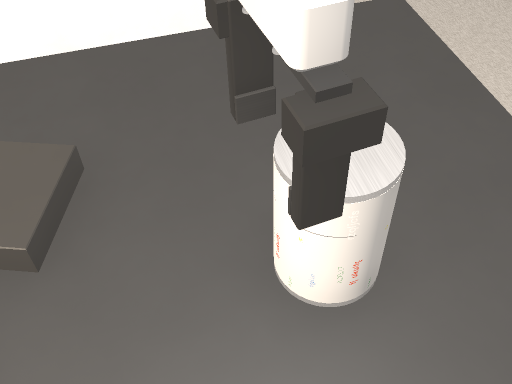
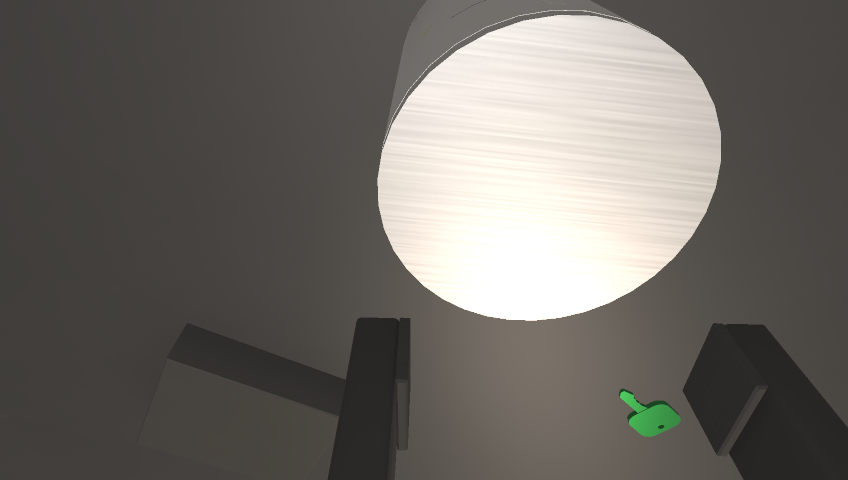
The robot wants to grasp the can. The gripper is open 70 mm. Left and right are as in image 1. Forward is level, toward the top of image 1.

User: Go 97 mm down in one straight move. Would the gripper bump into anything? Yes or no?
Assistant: Yes
